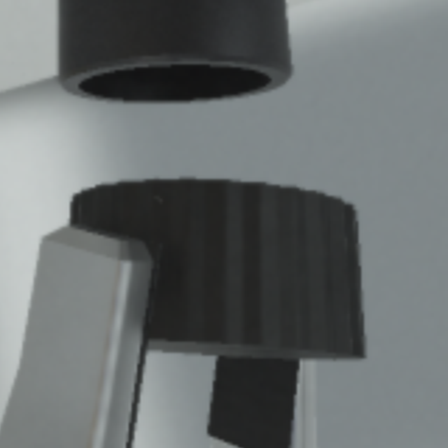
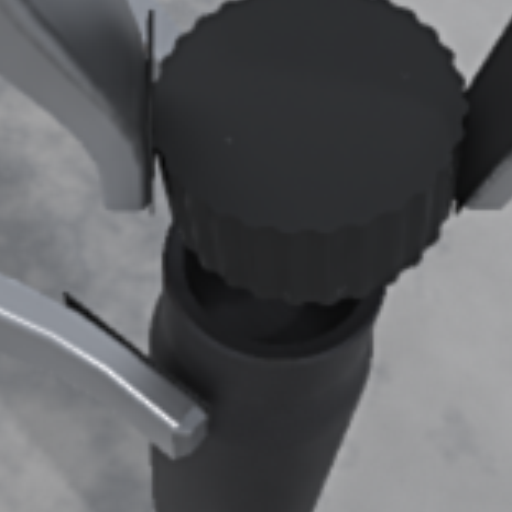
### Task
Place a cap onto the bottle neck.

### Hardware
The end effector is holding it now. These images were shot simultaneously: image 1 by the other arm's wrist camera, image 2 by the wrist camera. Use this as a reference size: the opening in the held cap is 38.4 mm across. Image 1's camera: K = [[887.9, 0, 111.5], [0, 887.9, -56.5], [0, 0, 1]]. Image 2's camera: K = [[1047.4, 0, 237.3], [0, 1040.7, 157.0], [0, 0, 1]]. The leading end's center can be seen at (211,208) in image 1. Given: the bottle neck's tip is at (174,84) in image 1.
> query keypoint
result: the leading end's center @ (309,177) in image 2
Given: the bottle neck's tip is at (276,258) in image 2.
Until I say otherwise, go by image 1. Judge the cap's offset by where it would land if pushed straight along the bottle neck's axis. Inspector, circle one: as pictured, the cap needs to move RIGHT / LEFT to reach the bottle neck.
Left

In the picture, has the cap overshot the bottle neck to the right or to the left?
It has overshot to the right.

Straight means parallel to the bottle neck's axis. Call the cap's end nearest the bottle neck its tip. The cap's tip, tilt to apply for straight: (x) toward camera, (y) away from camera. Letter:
x

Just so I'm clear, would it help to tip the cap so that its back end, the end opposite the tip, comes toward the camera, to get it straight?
No

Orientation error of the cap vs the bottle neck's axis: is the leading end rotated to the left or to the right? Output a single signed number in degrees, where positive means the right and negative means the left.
+4

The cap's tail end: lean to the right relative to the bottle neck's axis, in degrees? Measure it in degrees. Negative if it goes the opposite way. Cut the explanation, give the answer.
-4

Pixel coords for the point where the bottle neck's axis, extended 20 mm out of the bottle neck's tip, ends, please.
(180,214)

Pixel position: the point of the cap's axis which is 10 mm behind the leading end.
(210,277)

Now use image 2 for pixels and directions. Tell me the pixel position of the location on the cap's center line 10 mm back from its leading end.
(307,139)

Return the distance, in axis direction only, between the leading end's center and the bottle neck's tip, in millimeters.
19 mm

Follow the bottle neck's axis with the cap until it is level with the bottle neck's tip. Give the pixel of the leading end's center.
(296,240)

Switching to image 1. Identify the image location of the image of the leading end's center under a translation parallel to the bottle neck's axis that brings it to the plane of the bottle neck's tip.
(204,85)

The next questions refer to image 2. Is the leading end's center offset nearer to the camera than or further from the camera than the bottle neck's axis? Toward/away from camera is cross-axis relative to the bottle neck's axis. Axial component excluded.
Further

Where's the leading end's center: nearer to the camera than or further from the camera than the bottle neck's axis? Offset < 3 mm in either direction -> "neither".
Further
